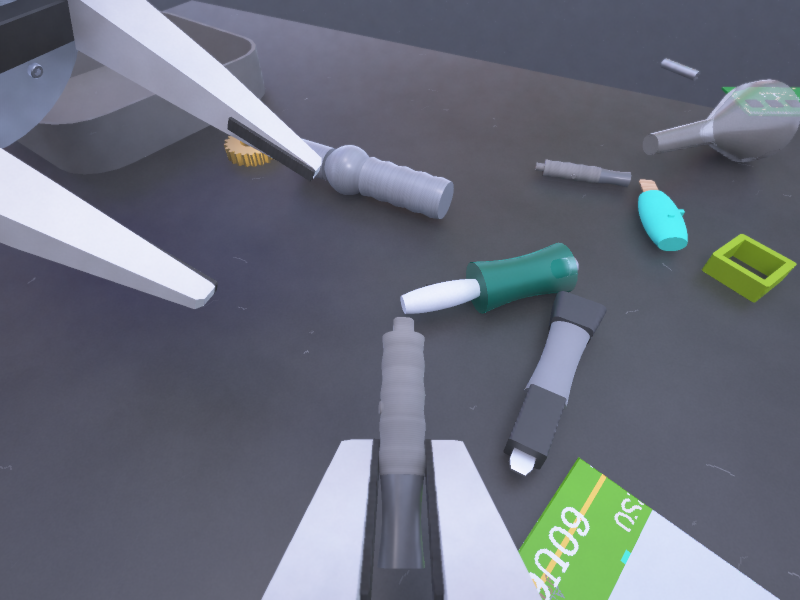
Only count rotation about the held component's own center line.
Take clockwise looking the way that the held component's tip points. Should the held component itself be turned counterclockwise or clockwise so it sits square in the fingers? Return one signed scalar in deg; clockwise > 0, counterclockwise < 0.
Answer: -12
